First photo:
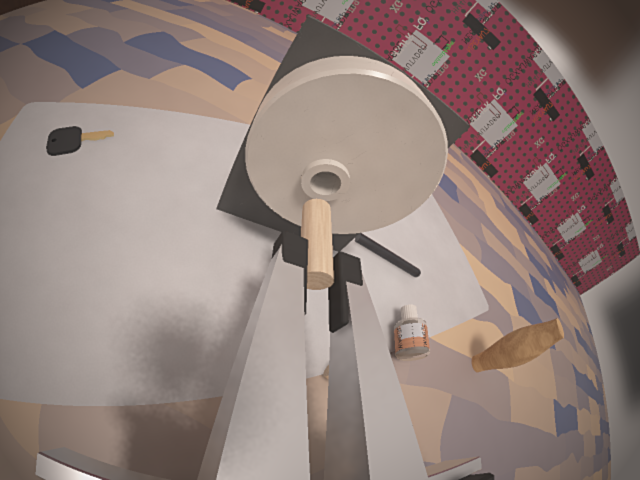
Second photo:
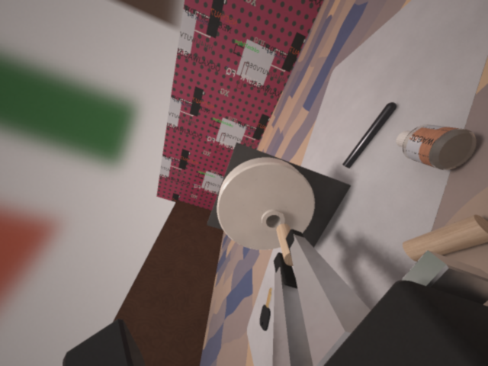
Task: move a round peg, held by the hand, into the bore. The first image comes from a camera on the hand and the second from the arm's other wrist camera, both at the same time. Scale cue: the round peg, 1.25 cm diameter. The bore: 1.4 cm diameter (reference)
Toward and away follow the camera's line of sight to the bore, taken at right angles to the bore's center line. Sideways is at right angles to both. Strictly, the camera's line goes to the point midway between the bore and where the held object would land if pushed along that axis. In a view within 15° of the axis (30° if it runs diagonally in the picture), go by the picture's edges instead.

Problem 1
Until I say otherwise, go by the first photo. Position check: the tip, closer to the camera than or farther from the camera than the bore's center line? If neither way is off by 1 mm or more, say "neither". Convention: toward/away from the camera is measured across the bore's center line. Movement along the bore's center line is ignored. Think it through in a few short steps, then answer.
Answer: The first photo: tip at (316, 209), bore at (325, 183)
The second photo: tip at (283, 229), bore at (273, 221)
Let g be the gap along the axis, d the offset away from the first photo's camera, and s the offset to the right in the first photo
s ≈ -4.0 mm
In the first photo it looks 11.3 mm out along the axis: 0.65 g + 0.76 d + 0.02 s = 11.3
In the second photo it looks 6.0 mm across the axis (right is positive): 0.98 d + 0.18 s = 6.0
Solving: g = 9.5 mm, d = 6.9 mm
Answer: Farther
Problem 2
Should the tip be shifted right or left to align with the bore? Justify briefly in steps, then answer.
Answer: Tip at (316, 209), bore at (325, 183)
Gap along the axis ≈ 9.5 mm
Pushed straight in, it lands at (316, 194)
Its miss has a component of 8.8 px left
Scale that way ≈ 2.2 px/mm
Offset = 8.8 / 2.2 = 4.0 mm
Answer: Right
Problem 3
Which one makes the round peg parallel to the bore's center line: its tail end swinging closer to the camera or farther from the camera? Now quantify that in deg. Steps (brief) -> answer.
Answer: If it were straight, the round peg would be seen about 46° from end-on
It's seen about 43° from end-on
Its tail end leans 46 - 43 = 3° closer to the camera, so its tip points farther from the camera
Answer: 3 degrees farther
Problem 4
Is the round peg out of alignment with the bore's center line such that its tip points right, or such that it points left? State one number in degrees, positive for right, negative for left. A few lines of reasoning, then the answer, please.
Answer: Tip at (316, 209)
30 mm back along its center line: (316, 265)
If it were straight, that would be at (315, 267)
The difference has a component of 0.8 px right
At about 2.69 px/mm, that's 0.8 / 2.69 = 0.3 mm
Its tail end leans asin(0.3 / 30) = 1° that way, so its tip points left
Answer: -1
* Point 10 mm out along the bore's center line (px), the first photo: (325, 199)
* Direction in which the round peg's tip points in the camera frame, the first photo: [0.00, -0.76, 0.65]
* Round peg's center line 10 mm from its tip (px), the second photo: (285, 236)
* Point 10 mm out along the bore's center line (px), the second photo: (275, 227)
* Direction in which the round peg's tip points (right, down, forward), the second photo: [0.01, -0.35, 0.94]
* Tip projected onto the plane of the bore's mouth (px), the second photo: (281, 223)
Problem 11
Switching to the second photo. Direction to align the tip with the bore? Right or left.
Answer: Left
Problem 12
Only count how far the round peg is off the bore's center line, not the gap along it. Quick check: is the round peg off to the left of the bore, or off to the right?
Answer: It's off to the right.
